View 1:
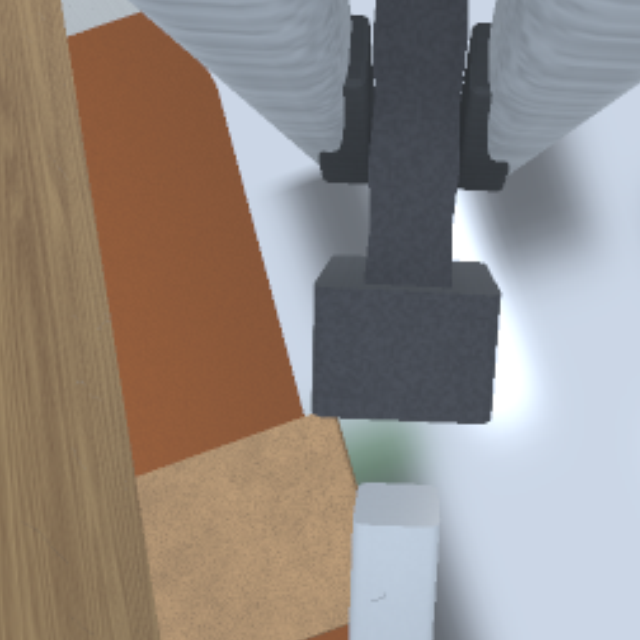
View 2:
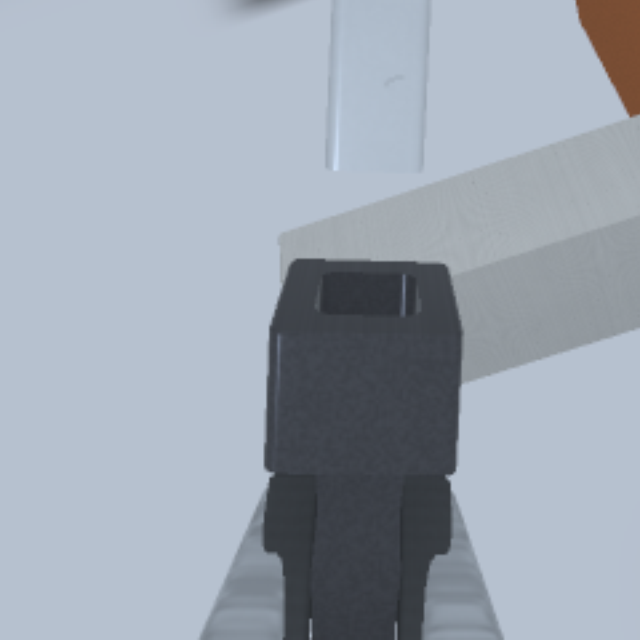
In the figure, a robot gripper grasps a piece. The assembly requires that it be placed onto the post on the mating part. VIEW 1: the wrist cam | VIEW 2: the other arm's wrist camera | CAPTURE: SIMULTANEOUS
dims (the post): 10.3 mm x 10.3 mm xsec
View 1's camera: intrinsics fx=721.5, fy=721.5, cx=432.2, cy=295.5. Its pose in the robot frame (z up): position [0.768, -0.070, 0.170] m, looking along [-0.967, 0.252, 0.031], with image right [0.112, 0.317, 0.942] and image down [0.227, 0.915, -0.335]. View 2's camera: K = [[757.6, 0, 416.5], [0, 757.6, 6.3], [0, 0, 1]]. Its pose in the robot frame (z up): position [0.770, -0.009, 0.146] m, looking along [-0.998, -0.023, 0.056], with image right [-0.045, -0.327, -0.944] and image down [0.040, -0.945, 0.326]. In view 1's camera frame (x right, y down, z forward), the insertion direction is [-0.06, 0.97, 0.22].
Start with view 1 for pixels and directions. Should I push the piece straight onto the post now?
Yes. It's lined up and straight, so guide it straight on.
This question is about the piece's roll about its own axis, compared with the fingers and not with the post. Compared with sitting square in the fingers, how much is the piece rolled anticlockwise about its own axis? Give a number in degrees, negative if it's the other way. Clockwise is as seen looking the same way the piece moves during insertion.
0.0
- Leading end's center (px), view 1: (403, 390)
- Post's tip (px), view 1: (397, 503)
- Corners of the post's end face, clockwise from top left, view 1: (358, 482), (437, 485), (440, 527), (351, 524)
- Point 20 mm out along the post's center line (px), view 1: (405, 348)
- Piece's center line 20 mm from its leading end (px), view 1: (411, 221)
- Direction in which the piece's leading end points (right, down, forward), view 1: [-0.06, 0.97, 0.22]
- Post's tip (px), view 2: (374, 159)
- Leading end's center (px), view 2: (368, 292)
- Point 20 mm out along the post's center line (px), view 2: (366, 338)
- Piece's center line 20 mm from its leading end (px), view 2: (360, 468)
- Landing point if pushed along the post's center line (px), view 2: (374, 159)
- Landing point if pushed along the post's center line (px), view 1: (397, 503)
